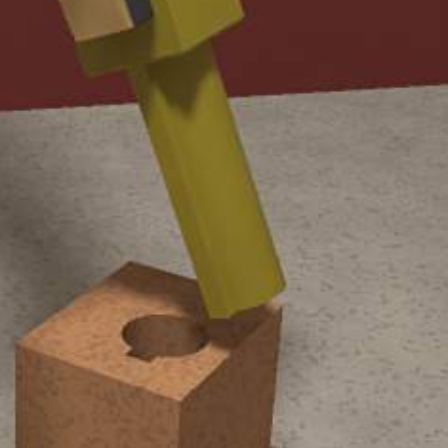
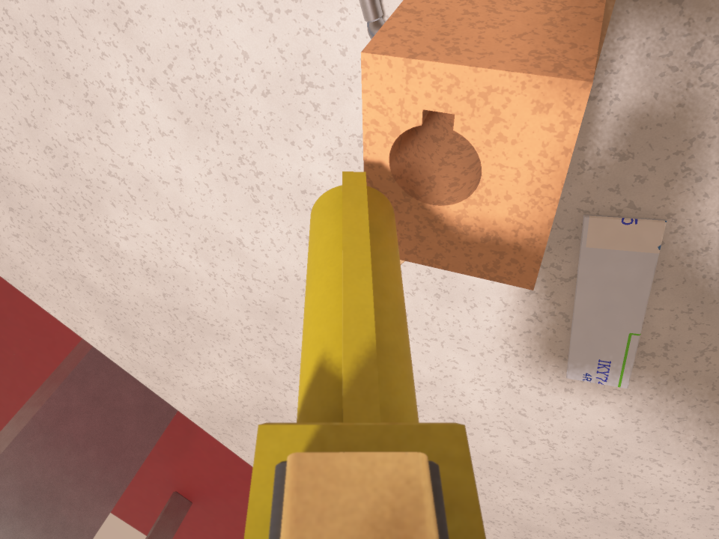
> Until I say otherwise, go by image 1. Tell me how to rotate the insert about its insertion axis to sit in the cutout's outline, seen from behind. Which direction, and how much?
Counterclockwise, 3 degrees
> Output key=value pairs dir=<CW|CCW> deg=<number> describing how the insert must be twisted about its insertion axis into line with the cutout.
dir=CCW deg=3
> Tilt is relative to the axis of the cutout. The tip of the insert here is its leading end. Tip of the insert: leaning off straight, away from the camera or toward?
Toward
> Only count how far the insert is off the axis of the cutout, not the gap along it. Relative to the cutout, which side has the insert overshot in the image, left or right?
Right
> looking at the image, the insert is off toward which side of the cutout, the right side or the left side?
the right side
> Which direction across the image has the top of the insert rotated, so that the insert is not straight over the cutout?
Left
